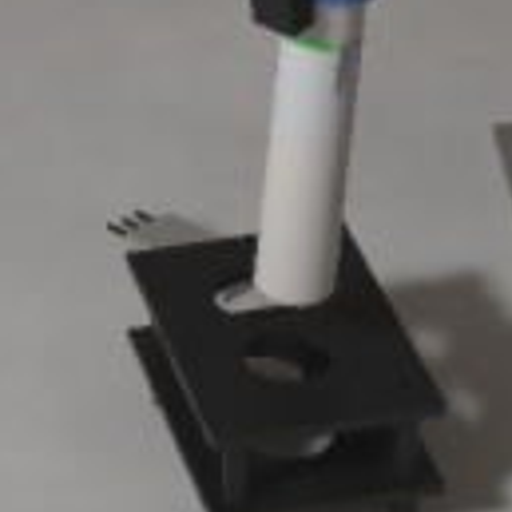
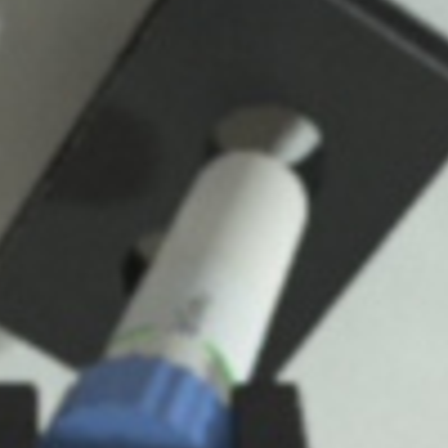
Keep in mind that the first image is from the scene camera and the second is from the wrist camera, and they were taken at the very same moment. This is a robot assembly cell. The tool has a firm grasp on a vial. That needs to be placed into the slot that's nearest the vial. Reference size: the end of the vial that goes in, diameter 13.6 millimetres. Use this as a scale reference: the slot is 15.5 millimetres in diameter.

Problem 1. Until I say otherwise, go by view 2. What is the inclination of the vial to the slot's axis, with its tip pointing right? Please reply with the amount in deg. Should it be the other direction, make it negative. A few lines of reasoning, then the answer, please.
Tip at (249, 203)
50 mm back along its center line: (159, 404)
If it were straight, that would be at (230, 415)
The difference has a component of 71.7 px left
At about 10.6 px/mm, that's 71.7 / 10.6 = 6.8 mm
Its tail end leans asin(6.8 / 50) = 8° that way, so its tip points right
Final answer: 8
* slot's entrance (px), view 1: (288, 354)
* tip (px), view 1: (293, 289)
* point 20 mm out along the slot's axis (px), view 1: (288, 253)
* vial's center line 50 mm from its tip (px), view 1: (323, 17)
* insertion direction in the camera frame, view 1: [-0.01, 0.89, 0.46]
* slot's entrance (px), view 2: (263, 164)
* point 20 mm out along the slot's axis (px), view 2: (258, 230)
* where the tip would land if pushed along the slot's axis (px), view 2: (253, 163)
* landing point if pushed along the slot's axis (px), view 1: (294, 351)

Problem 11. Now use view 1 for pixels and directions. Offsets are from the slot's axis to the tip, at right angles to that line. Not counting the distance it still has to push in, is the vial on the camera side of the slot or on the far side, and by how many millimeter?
On the far side, 1.0 mm.

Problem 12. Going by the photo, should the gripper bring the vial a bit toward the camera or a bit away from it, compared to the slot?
A bit toward the camera, 1.0 mm.
